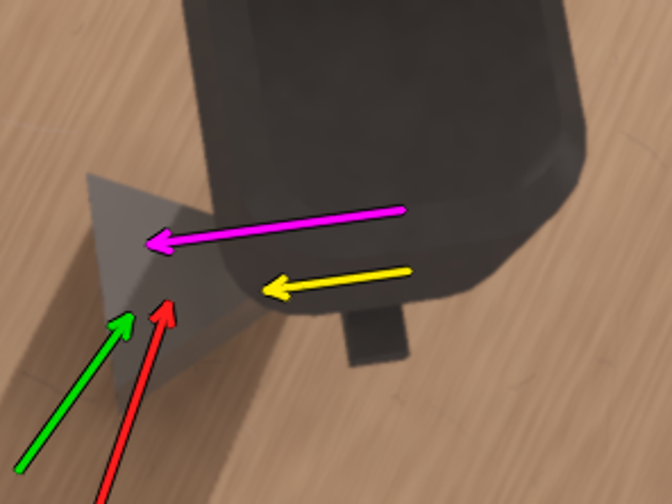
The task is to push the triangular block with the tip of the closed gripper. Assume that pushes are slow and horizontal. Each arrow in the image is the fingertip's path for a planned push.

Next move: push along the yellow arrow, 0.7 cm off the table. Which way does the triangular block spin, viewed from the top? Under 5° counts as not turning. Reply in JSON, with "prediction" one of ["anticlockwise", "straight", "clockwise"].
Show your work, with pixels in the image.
The push goes from (408, 270) to (267, 290).
In the image, it goes mostly left.
The center of mass is at (171, 290). Projected to the push's height, it's at (170, 304).
The push's line passes through the center of mass.
Pushing left, through the center of mass, slides it with almost no turn.
Answer: {"prediction": "straight"}
